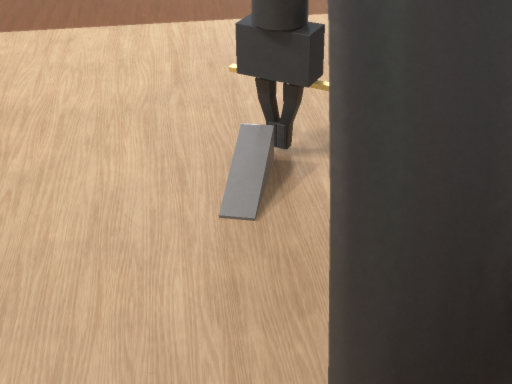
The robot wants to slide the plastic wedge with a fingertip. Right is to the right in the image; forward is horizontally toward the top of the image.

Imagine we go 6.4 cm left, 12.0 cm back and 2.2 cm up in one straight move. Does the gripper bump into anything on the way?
Yes
